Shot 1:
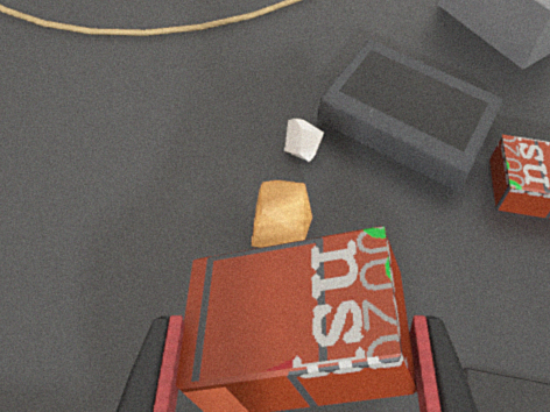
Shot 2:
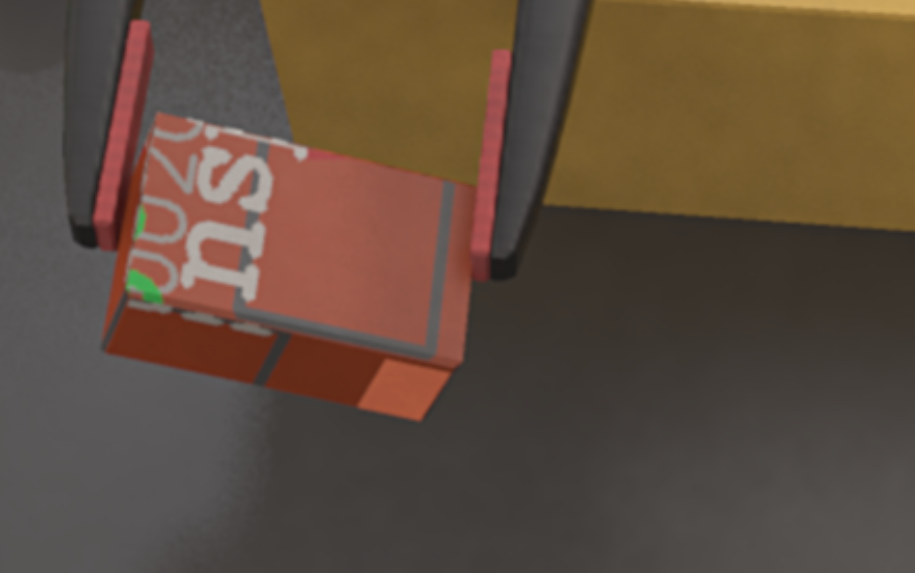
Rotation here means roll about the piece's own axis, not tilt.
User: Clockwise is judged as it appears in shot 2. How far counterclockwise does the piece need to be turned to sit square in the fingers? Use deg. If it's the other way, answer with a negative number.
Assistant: 17
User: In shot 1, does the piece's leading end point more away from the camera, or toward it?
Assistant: away
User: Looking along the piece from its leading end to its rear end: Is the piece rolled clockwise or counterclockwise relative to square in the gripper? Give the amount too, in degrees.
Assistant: clockwise, 17°
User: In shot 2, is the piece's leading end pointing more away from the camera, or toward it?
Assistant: toward
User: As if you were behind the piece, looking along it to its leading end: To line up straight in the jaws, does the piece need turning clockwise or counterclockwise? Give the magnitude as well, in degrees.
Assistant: clockwise, 17°
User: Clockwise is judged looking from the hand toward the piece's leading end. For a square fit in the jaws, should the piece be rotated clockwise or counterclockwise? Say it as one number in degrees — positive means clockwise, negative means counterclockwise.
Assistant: 17
